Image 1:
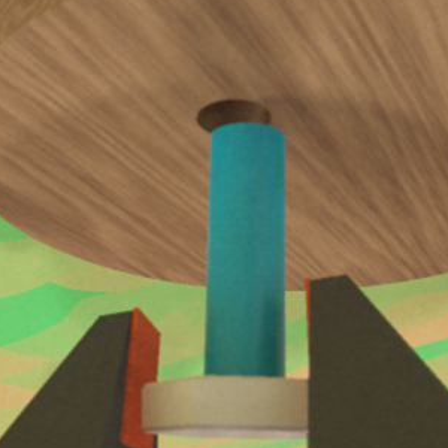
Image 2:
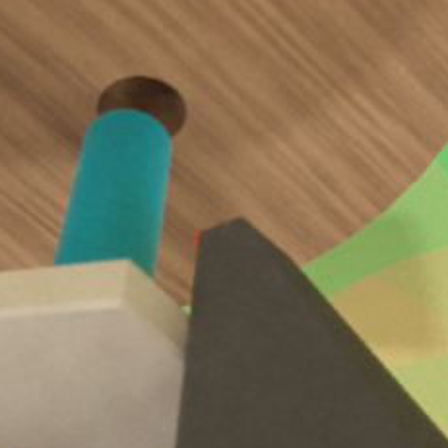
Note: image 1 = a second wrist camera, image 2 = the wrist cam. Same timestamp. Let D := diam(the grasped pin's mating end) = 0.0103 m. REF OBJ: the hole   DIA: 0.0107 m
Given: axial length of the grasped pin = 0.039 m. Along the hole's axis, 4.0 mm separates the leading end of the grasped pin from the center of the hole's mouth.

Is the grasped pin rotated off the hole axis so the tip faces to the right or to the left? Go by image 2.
right

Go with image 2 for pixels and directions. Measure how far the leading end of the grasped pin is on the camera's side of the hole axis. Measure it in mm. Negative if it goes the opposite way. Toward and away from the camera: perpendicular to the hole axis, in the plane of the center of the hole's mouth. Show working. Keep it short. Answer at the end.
Image 2: tip at (127, 146), hole at (141, 111)
Image 1: tip at (247, 137), hole at (234, 119)
Let g be the gap along the axis, d the offset away from image 2's camera, and s the offset to the right in image 2
s ≈ -1.1 mm
In image 2 it looks 4.3 mm out along the axis: 0.65 g + 0.76 d + 0.01 s = 4.3
In image 1 it looks 2.6 mm out along the axis: 0.86 g - 0.47 d - 0.2 s = 2.6
Solving: g = 4.0 mm, d = 2.3 mm
So: -2.3

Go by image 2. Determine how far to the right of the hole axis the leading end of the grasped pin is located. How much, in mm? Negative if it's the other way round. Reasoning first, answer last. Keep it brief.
Tip at (127, 146), hole at (141, 111)
Gap along the axis ≈ 4.0 mm
Pushed straight in, it lands at (130, 123)
Its miss has a component of 9.5 px to the left
Scale that way ≈ 8.43 px/mm
Offset = 9.5 / 8.43 = 1.1 mm
So: -1.1

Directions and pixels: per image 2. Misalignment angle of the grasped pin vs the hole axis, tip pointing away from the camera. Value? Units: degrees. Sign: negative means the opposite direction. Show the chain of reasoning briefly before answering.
If it were straight, the grasped pin would be seen about 43° from end-on
It's seen about 35° from end-on
Its rear end leans 43 - 35 = 8° nearer to the camera, so its tip points further from the camera
So: +8
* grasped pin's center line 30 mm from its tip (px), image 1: (244, 358)
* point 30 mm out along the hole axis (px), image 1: (235, 325)
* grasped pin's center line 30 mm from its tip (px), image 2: (92, 328)
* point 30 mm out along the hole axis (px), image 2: (115, 310)
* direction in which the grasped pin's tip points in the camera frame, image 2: [0.12, -0.53, 0.84]
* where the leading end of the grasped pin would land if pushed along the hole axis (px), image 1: (247, 113)
